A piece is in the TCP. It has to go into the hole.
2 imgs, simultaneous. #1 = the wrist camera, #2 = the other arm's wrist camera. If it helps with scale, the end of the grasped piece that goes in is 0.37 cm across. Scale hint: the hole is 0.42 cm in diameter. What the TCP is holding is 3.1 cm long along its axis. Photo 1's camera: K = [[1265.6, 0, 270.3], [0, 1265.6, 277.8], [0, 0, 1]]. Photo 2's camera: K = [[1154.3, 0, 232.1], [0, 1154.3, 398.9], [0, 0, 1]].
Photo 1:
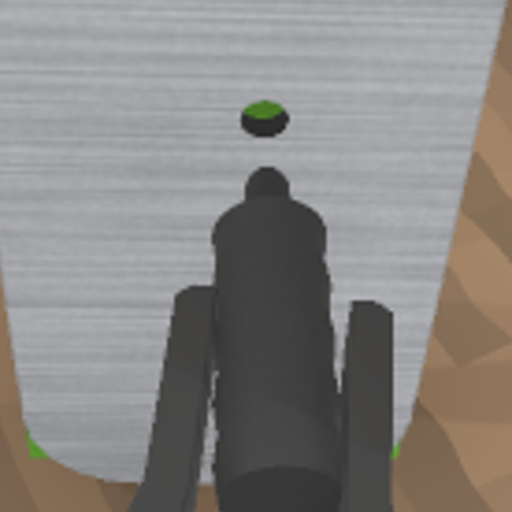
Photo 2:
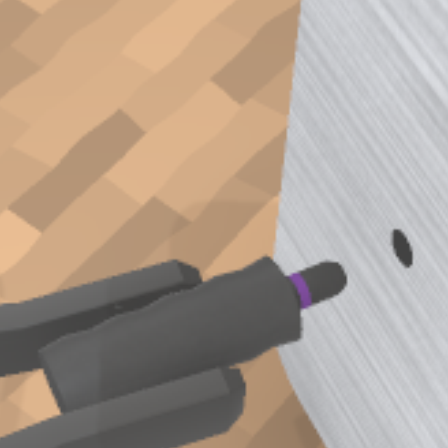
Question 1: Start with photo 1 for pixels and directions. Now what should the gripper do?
It's lined up and straight, so guide it straight in.
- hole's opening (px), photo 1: [264, 119]
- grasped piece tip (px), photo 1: [266, 177]
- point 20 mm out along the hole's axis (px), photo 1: [272, 294]
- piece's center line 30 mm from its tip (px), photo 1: [280, 491]
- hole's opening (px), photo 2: [402, 248]
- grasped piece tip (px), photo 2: [341, 274]
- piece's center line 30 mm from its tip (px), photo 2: [63, 388]
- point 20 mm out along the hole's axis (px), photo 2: [225, 320]
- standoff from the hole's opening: 7.1 mm
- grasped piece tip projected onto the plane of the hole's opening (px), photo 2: [401, 249]
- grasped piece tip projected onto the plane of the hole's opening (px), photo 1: [264, 121]
